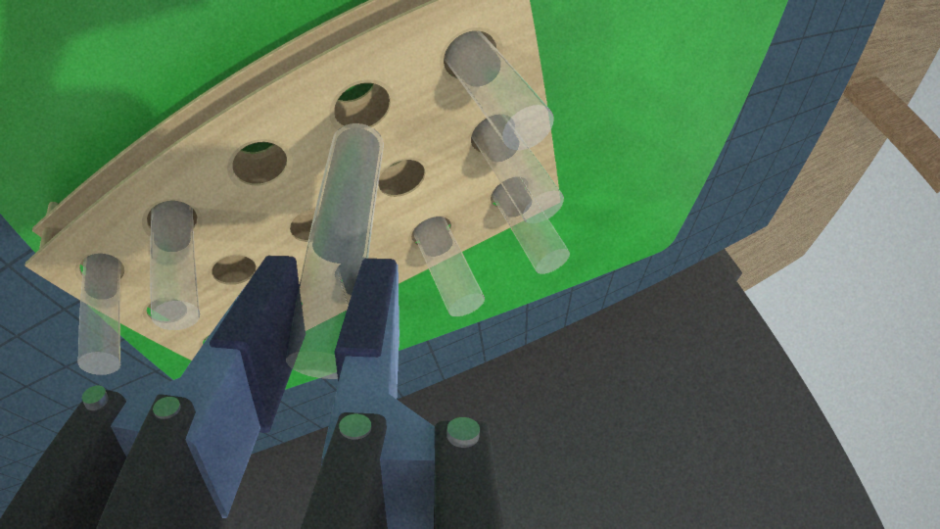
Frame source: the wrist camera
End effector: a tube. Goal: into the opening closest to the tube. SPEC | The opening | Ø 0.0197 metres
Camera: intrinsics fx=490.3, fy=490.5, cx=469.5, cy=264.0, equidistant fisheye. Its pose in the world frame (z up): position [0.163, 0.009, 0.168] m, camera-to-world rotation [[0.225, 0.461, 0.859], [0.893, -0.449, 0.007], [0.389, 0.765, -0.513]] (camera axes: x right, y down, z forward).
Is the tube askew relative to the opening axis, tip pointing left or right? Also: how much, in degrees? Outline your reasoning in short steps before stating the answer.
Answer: Tip at (358, 141)
50 mm back along its center line: (334, 274)
If it were straight, that would be at (407, 262)
The difference has a component of 72.3 px left
At about 3.93 px/mm, that's 72.3 / 3.93 = 18.4 mm
Its tail end leans asin(18.4 / 50) = 22° that way, so its tip points right
Answer: 22 degrees right
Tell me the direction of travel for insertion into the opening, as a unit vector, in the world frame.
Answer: [0.00, 0.00, -1.00]
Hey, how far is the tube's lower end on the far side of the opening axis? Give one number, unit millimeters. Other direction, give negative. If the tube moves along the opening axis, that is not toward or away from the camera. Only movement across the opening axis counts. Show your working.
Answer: Tip at (358, 141), opening at (363, 109)
Gap along the axis ≈ 14.2 mm
Pushed straight in, it lands at (348, 116)
Its miss has a component of 0.8 px away from the camera
Scale that way ≈ 2.31 px/mm
Offset = 0.8 / 2.31 = 0.3 mm
Answer: 0.3
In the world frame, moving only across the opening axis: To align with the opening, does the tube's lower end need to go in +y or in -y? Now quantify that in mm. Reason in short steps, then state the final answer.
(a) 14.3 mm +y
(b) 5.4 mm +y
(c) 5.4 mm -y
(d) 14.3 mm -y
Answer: Move right ≈ 5.4 mm, along [0.10, 1.00, 0.00]
Move away from the camera ≈ -0.4 mm, along [1.00, -0.10, 0.00]
y: 5.4 × 1.0 + -0.4 × -0.1 = 5.4 mm
Answer: b
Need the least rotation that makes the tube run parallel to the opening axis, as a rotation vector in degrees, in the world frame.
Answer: [-21, 6, 0]
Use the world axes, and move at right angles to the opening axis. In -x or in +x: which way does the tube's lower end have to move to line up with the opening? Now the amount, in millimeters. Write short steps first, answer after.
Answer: Move right ≈ 5.4 mm, along [0.10, 1.00, 0.00]
Move away from the camera ≈ -0.4 mm, along [1.00, -0.10, 0.00]
x: 5.4 × 0.1 + -0.4 × 1.0 = 0.1 mm
Answer: 0.1 mm +x
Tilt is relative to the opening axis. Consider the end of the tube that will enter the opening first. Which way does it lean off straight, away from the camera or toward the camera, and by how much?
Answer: Away from the camera, 4°
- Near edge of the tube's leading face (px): (351, 123)
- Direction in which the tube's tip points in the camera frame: [-0.02, -0.83, 0.56]
